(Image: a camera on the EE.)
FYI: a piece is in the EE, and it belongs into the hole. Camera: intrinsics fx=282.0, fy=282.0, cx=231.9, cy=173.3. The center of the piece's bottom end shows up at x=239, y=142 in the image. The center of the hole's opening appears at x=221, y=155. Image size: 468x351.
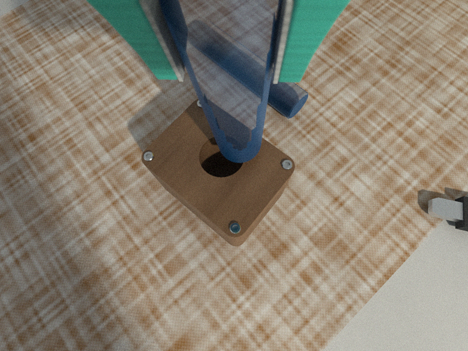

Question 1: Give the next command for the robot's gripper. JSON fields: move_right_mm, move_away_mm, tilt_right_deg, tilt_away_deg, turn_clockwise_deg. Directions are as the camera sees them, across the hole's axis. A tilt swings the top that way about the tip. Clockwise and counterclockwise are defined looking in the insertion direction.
{"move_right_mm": -11.2, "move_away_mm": -3.7, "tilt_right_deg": 3, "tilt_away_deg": 10, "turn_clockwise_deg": 0}
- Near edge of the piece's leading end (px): x=241, y=161
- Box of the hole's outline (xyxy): [199, 135, 244, 177]
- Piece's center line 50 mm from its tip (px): x=235, y=107
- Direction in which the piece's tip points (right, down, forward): [0.06, 0.17, 0.98]
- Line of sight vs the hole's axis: 24 degrees
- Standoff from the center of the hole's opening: 0.009 m
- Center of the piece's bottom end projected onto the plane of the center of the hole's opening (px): x=239, y=148
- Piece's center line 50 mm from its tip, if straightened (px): x=239, y=87
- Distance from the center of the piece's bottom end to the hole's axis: 0.012 m
